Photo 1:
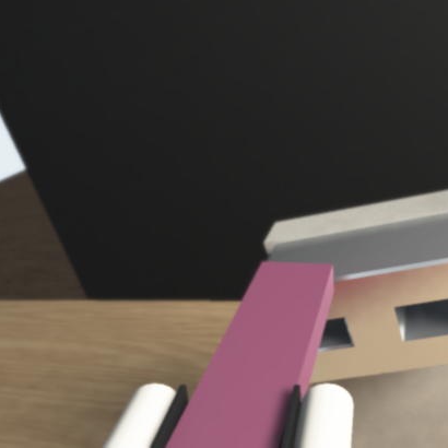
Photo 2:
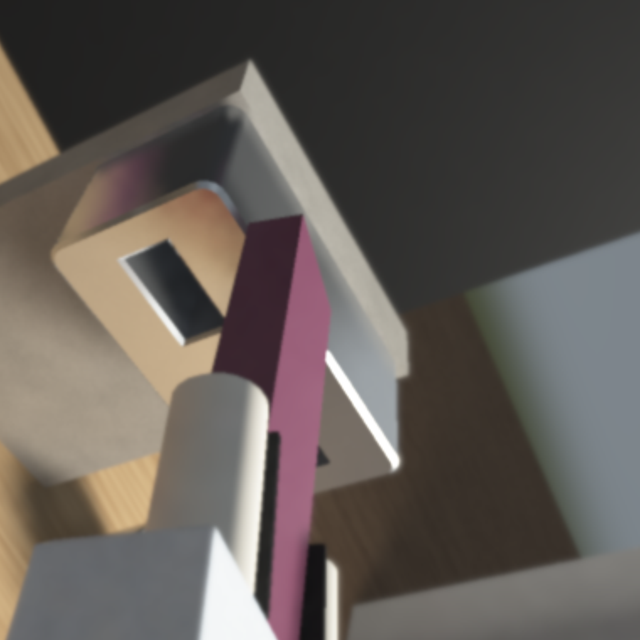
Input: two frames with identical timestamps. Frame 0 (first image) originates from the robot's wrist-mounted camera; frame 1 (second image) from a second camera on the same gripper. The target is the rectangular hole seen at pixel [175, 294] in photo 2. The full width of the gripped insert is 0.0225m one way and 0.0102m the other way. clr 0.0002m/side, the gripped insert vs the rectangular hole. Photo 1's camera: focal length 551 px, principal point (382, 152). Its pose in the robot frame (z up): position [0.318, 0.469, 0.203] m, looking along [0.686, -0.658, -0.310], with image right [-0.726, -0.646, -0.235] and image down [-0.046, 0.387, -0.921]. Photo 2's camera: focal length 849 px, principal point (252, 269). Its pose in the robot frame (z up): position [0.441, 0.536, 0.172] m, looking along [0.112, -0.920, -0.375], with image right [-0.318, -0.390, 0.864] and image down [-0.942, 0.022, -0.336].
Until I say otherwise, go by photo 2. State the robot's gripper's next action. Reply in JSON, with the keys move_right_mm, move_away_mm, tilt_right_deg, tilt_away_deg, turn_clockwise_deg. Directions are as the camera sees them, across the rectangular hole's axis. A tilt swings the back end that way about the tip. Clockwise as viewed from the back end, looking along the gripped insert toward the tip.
{"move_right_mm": -20.5, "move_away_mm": 15.0, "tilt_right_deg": 1, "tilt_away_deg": -1, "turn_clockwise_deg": -14}
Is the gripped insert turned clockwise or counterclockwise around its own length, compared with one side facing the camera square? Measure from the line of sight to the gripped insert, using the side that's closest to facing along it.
Counterclockwise
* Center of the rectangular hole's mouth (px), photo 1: (315, 337)
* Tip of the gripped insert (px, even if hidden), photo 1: (298, 275)
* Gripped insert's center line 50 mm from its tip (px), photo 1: (252, 394)
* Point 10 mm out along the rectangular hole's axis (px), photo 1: (309, 357)
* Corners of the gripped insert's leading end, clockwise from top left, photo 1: (265, 262), (331, 264), (332, 289), (267, 286)
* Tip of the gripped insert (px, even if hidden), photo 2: (291, 265)
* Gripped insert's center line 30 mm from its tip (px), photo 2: (273, 375)
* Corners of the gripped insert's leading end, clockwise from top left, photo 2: (253, 223), (300, 215), (327, 306), (282, 312)
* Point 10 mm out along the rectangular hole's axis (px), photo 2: (165, 326)
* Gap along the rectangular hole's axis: 2.1 mm
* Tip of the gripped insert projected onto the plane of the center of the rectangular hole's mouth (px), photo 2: (292, 259)
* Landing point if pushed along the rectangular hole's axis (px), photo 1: (300, 272)
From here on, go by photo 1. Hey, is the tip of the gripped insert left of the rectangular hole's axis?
Yes
